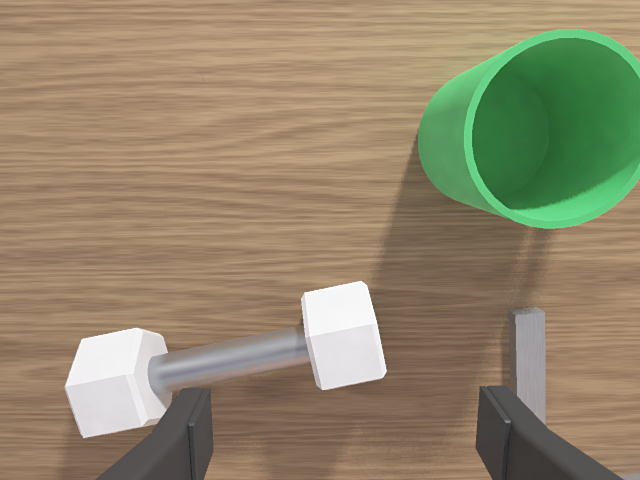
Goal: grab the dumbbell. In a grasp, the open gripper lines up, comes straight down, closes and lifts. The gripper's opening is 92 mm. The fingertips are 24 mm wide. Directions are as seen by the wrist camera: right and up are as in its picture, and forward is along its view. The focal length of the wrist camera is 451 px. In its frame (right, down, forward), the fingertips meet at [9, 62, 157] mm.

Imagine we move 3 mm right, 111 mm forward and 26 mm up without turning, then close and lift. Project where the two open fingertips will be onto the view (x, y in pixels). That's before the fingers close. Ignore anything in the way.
[262, 300] and [417, 299]

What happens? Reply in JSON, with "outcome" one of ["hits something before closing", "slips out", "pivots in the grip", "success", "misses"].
{"outcome": "slips out"}

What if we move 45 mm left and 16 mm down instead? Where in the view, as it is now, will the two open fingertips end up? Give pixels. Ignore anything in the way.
[82, 466] and [347, 464]

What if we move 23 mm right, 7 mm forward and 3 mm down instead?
[279, 420] and [533, 418]
